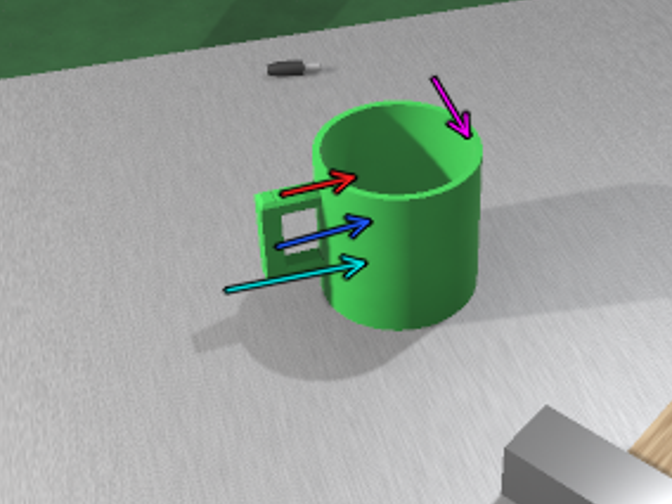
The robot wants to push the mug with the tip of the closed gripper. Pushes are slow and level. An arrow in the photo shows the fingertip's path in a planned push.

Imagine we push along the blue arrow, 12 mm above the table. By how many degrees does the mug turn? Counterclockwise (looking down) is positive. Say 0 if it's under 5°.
-23
